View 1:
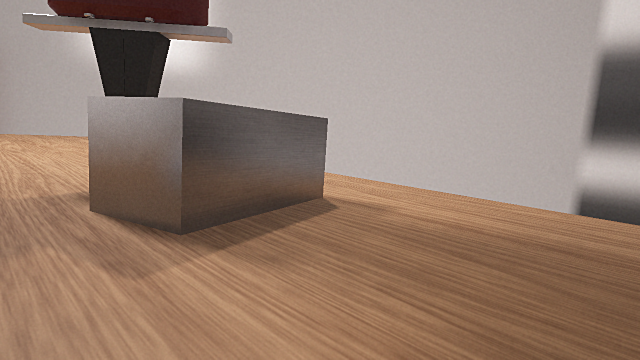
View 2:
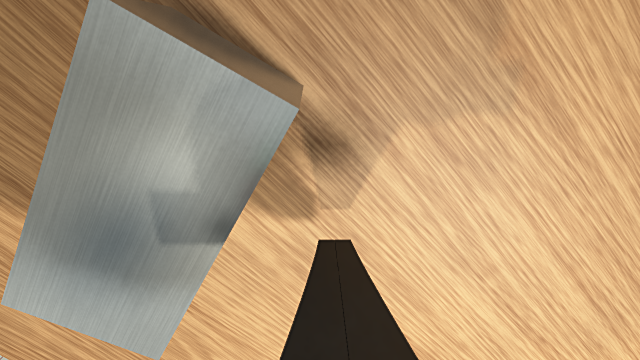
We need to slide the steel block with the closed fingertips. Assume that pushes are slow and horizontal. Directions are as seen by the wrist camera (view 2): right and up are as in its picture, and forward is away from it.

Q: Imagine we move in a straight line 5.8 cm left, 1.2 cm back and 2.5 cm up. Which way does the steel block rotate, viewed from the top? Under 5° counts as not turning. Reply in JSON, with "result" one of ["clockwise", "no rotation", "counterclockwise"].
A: {"result": "no rotation"}

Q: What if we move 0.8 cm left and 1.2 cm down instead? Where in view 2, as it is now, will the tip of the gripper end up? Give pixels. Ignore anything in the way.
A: (315, 277)

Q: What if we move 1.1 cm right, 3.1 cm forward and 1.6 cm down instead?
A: (351, 268)

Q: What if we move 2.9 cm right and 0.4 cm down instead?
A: (398, 259)

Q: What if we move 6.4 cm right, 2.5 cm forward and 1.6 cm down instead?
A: (454, 272)

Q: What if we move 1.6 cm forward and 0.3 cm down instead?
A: (332, 249)
